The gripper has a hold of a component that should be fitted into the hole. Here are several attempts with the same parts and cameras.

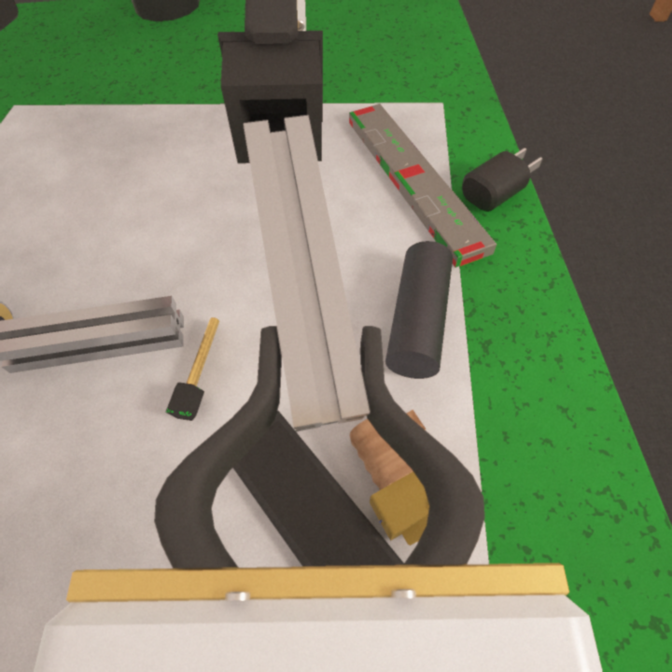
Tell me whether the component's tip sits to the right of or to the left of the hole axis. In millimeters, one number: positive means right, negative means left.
1
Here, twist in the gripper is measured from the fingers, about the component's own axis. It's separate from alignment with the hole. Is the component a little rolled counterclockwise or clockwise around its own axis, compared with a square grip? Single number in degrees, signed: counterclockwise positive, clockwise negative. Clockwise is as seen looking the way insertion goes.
-1.3
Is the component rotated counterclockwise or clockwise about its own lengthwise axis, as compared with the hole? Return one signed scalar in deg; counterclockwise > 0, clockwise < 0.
-0.1
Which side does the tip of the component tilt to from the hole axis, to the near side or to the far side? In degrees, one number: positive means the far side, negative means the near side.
-9.7
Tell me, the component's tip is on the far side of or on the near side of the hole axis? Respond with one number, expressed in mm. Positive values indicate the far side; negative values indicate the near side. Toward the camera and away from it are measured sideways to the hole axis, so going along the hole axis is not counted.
-2
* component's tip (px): (278, 141)
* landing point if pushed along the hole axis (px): (278, 122)
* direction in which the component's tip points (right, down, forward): [-0.19, -0.95, 0.24]
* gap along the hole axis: 9 mm

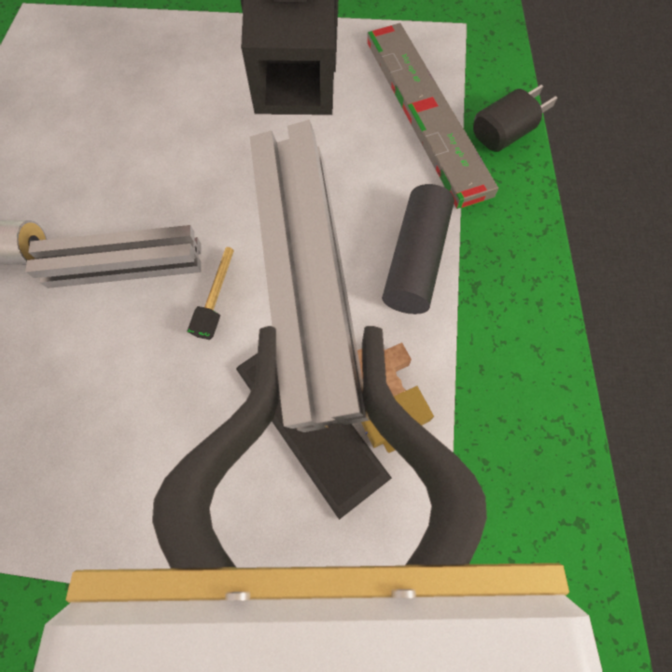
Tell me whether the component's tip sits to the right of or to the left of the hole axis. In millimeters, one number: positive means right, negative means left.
0
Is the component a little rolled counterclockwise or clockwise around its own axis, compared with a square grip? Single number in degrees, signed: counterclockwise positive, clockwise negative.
13.1
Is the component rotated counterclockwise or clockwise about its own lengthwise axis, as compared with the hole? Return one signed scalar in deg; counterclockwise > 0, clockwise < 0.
12.8
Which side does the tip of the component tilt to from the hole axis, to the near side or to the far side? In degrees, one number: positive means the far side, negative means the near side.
5.1
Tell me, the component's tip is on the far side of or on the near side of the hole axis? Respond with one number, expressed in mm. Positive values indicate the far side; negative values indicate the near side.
-6
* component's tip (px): (288, 148)
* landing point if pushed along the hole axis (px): (290, 71)
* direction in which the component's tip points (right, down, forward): [-0.15, -0.94, 0.30]
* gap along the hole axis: 31 mm

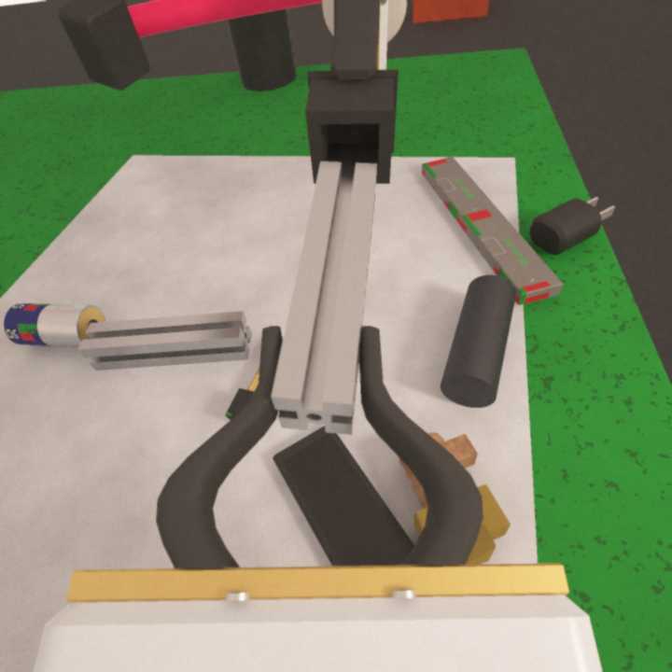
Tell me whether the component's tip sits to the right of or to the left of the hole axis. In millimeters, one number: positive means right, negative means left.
1
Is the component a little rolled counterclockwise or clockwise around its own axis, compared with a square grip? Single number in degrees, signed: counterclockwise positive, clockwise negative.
3.1
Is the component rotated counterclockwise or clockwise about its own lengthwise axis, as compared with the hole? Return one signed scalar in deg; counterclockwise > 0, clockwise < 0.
-1.5
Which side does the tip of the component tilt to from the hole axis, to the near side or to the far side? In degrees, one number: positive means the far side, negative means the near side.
0.3
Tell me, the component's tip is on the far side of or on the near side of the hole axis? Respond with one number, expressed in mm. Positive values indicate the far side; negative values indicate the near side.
5
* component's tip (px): (348, 185)
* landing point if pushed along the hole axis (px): (350, 160)
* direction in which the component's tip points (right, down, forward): [0.12, -0.83, 0.54]
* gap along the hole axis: 15 mm
